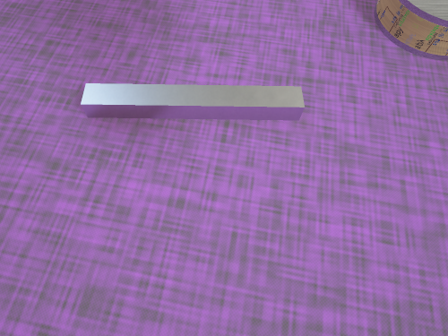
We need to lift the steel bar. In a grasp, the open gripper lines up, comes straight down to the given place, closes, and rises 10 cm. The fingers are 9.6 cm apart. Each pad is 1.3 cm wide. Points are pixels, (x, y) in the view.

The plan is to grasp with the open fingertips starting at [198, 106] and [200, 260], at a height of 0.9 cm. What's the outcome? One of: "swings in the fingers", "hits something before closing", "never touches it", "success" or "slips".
hits something before closing
